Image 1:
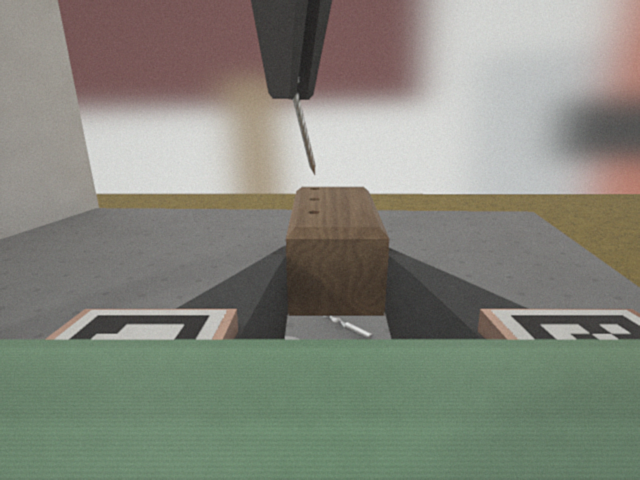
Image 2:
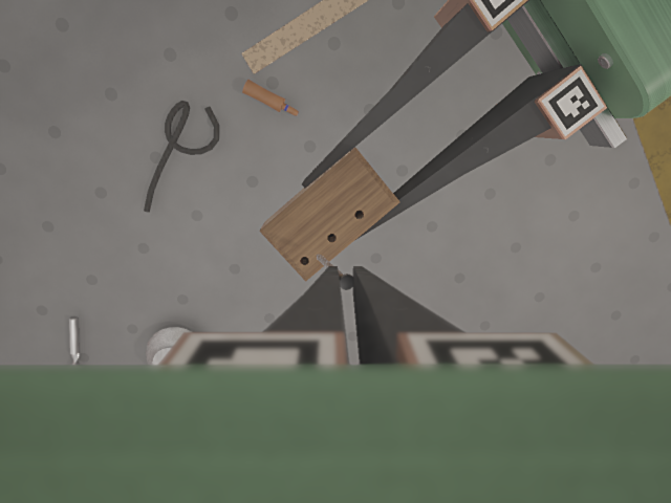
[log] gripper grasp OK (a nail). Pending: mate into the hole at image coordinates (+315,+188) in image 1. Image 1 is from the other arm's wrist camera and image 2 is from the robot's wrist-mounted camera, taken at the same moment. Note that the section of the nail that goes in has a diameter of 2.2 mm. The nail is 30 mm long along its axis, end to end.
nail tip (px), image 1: [314, 175]
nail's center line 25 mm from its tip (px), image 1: [295, 98]
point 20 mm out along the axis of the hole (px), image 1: [314, 129]
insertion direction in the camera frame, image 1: [0.00, 0.93, 0.37]
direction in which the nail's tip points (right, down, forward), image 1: [0.22, 0.83, 0.51]
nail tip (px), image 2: [316, 254]
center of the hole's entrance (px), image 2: [304, 260]
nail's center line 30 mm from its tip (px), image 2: [346, 282]
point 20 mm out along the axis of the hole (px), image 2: [304, 275]
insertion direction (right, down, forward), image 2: [-0.07, -0.22, 0.97]
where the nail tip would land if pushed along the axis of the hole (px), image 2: [316, 251]
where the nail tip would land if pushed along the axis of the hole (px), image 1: [314, 192]
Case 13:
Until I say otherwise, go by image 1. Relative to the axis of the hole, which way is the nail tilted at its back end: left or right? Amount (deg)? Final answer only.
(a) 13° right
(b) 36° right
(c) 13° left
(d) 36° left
c
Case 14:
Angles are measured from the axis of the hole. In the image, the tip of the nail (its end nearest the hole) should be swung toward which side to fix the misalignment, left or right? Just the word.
left
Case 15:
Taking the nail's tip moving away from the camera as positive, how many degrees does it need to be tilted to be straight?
-10°
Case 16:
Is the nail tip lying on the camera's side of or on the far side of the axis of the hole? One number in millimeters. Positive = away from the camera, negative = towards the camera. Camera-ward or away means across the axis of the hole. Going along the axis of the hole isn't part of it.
-5.7
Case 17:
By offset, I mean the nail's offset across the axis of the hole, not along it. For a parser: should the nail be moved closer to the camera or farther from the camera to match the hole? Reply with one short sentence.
It should be moved farther from the camera.
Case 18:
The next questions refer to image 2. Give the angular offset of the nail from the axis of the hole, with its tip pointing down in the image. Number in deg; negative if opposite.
-3
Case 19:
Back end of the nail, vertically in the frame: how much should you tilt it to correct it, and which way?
3°, up
